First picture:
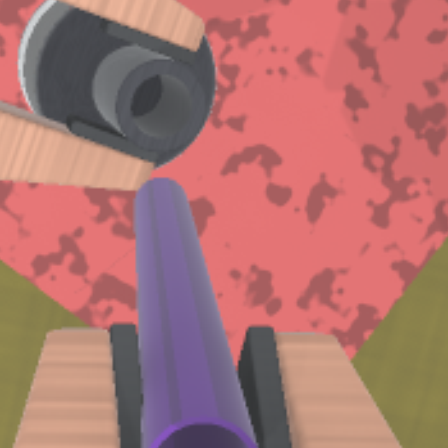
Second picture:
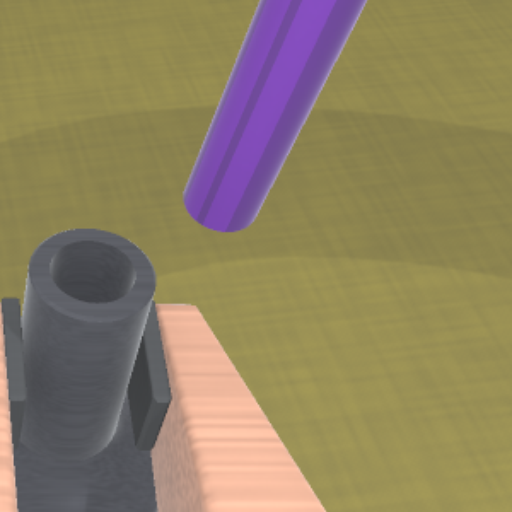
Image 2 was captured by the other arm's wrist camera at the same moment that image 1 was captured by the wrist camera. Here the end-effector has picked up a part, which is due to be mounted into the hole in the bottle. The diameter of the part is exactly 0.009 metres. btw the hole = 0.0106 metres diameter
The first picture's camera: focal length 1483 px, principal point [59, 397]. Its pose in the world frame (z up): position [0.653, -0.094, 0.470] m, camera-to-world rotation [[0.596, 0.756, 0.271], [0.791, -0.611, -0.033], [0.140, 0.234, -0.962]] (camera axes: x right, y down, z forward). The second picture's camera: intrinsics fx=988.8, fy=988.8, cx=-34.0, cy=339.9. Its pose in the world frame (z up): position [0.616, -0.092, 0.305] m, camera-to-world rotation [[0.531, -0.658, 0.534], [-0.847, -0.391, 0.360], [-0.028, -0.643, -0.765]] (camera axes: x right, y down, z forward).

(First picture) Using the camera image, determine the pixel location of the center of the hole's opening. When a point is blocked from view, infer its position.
[161, 106]
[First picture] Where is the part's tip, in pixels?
[161, 204]
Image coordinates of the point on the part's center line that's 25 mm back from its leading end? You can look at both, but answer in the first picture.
[164, 227]
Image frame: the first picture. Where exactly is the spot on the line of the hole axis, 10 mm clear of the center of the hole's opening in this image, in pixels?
[171, 113]
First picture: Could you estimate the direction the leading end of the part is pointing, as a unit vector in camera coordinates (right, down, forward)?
[0.04, -0.27, 0.96]
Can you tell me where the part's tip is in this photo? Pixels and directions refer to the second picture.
[220, 201]
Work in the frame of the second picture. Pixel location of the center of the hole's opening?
[92, 271]
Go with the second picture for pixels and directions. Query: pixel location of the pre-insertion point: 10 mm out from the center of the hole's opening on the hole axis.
[105, 211]
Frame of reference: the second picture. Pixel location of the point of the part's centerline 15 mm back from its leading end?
[260, 113]
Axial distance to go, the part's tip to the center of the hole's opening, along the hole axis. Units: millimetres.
8 mm
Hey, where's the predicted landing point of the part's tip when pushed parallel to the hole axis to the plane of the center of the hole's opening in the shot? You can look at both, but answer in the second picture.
[205, 248]
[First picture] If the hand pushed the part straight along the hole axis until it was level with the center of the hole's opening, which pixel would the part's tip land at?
[153, 196]
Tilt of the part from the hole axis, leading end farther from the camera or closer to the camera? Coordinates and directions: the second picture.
farther
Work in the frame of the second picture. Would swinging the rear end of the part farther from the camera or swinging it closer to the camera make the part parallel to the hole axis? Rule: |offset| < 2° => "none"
farther
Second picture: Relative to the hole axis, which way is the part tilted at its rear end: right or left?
right
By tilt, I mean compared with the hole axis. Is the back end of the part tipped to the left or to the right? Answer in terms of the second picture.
right
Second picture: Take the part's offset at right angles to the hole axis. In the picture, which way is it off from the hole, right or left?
right
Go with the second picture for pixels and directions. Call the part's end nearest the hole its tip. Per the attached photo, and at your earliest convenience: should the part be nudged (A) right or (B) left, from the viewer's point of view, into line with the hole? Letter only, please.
B
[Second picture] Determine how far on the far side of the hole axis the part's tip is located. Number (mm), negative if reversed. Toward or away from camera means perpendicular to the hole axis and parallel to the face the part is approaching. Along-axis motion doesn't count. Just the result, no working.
+9
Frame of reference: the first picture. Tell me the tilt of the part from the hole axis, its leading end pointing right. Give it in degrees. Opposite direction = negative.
+8
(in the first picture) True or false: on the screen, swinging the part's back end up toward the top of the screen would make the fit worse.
True
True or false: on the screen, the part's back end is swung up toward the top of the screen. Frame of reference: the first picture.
True
